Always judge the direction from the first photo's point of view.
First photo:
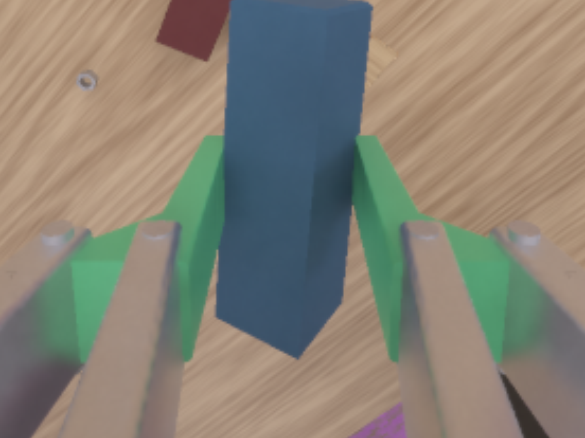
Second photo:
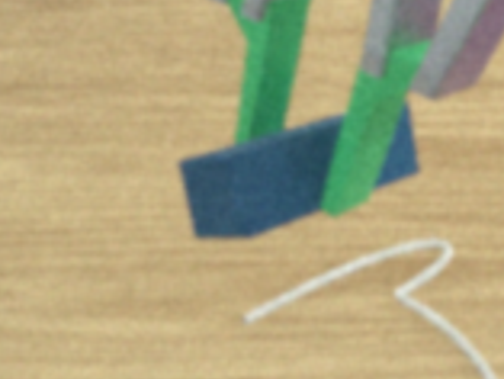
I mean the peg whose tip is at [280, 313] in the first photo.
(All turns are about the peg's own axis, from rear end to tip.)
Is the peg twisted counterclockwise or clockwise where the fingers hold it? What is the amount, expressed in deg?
30° clockwise
